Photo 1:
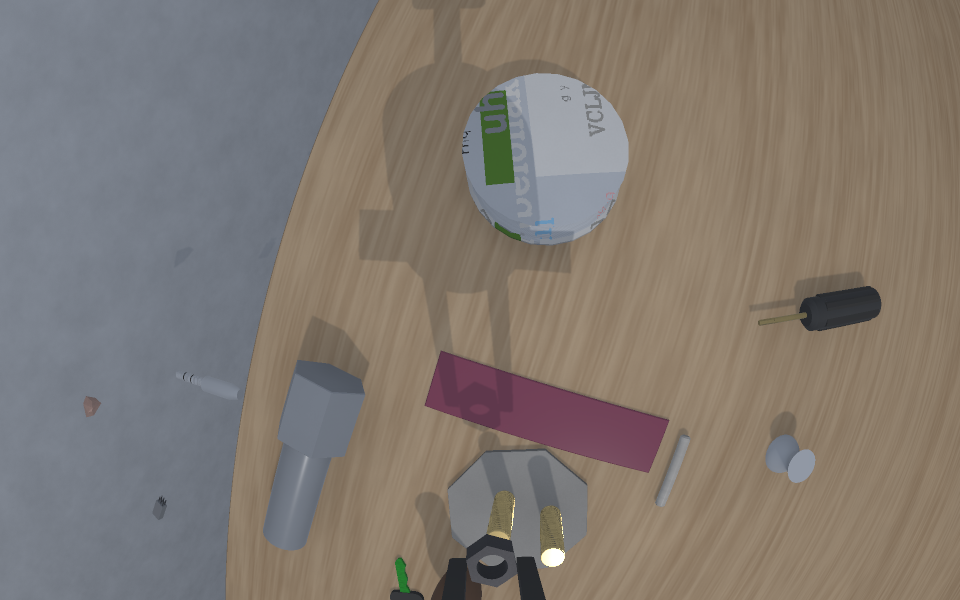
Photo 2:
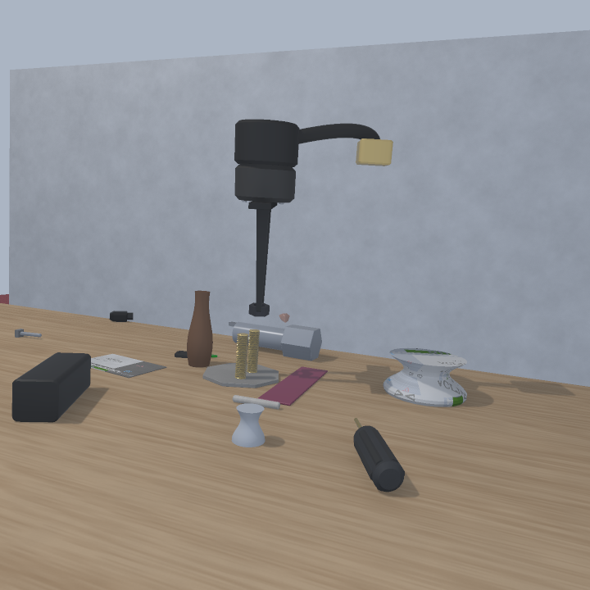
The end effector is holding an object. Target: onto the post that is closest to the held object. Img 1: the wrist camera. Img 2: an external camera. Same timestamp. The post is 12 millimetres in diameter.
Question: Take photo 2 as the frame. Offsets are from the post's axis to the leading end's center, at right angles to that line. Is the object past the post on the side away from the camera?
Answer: Yes

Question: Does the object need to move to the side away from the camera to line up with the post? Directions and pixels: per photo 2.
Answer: No

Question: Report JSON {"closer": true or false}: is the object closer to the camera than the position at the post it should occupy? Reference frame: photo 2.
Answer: {"closer": false}

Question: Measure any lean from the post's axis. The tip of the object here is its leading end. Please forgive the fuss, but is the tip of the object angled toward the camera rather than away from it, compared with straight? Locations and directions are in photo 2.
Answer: No

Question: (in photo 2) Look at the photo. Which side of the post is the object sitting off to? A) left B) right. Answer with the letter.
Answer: B
